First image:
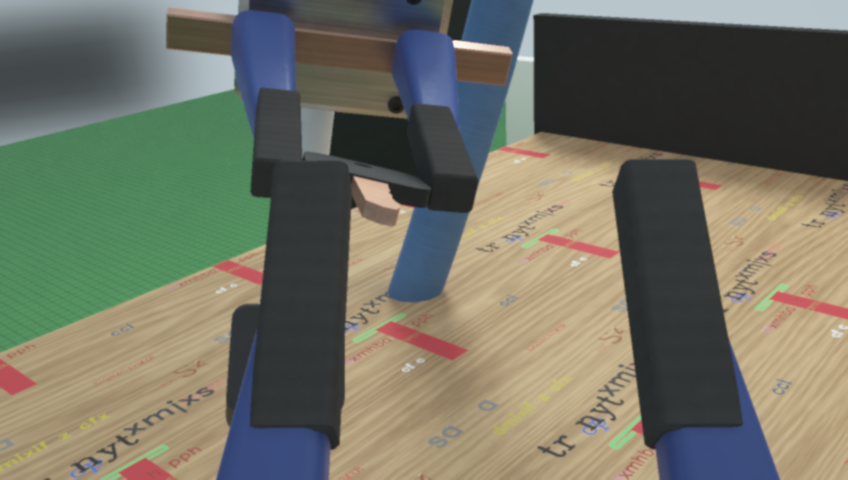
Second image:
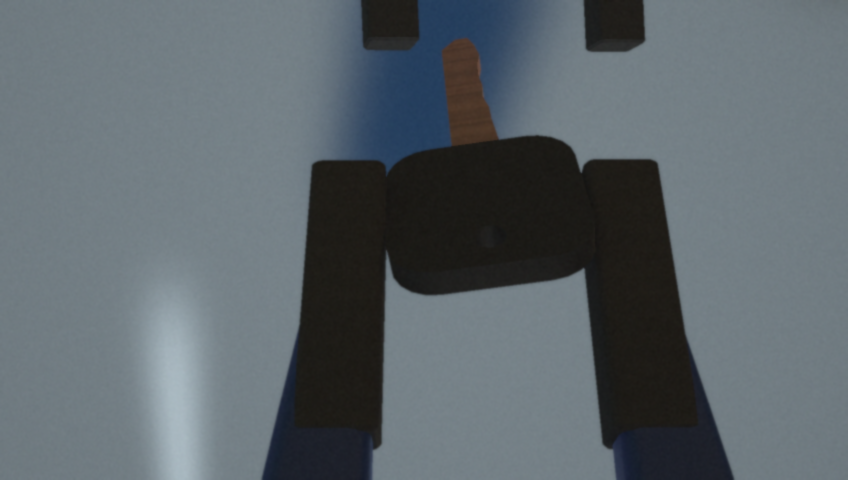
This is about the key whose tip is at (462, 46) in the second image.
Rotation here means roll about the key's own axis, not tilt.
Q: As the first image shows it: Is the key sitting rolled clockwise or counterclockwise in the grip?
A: Clockwise

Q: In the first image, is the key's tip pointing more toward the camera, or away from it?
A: Toward

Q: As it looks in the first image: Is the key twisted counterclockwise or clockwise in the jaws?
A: Clockwise

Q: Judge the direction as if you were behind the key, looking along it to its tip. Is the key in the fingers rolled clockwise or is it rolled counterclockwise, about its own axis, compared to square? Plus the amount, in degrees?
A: Counterclockwise, 8°

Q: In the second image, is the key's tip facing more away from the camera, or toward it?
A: Away
